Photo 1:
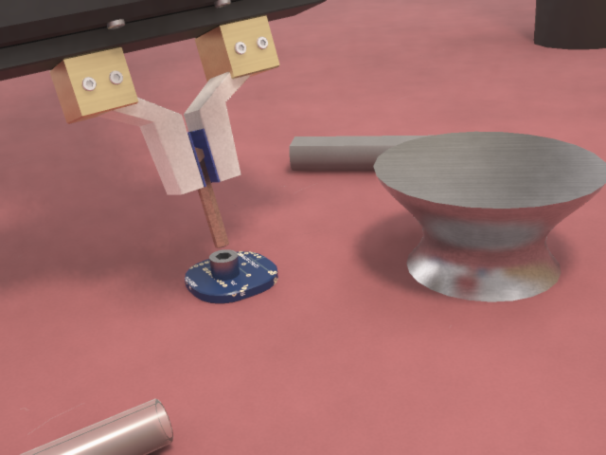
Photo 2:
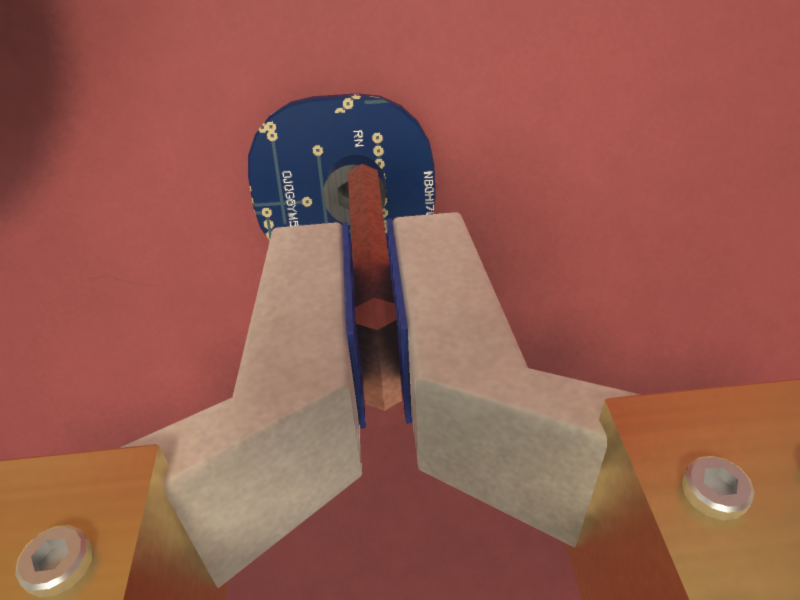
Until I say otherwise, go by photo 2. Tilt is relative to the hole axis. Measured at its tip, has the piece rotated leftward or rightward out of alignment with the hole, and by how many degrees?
Leftward, 4.2°

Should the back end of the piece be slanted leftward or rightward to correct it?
It should be slanted leftward.

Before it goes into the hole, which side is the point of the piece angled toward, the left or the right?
It's angled toward the left.

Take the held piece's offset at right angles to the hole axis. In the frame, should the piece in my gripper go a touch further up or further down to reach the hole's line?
down

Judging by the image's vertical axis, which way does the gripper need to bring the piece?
Down

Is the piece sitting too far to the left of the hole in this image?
No

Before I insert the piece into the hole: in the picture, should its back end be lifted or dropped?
Lifted

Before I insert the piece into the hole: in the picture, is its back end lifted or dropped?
Dropped

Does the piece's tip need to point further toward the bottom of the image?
Yes
